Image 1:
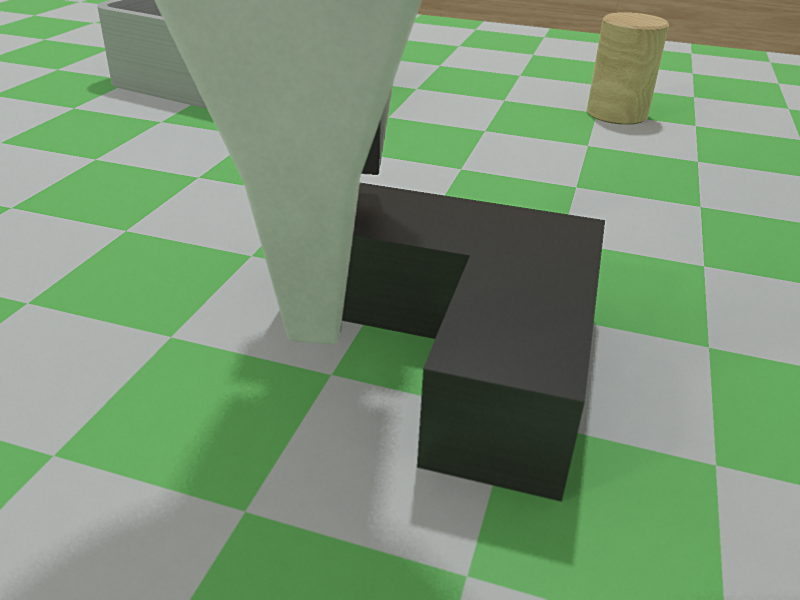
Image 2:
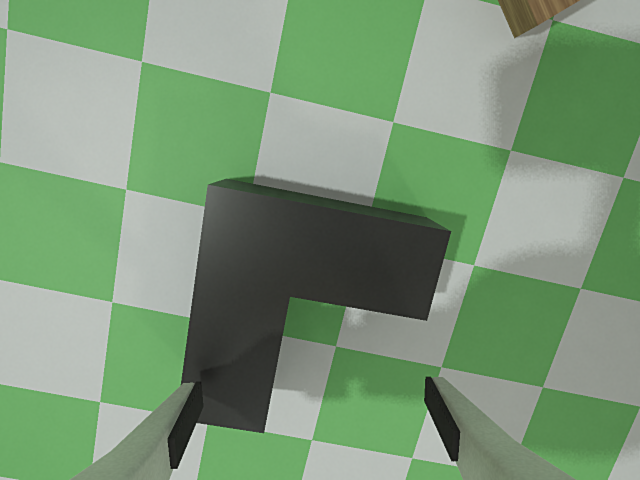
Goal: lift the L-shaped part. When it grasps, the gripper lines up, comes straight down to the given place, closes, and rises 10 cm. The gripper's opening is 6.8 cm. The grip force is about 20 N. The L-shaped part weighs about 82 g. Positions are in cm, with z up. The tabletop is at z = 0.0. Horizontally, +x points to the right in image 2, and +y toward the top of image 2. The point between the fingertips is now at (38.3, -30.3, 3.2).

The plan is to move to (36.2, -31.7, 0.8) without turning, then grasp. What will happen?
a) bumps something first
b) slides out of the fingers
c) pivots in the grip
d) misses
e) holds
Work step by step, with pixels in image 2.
Open fingertips: (165, 391) and (347, 386)
Their height above the table: 0.8 cm
Way in: clear.
The fingers overlap it by 1.8 cm from their tips.
Width at the pads: 2.9 cm
Once gripped, the pads press on it head-on.
Weight: about 82 g
Center of mass: (286, 285), 4.7 cm horizontally from the middle of where it's gripped
The pads can hold that.
Answer: e

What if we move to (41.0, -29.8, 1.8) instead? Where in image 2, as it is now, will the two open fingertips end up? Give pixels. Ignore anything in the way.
(291, 355) and (491, 351)
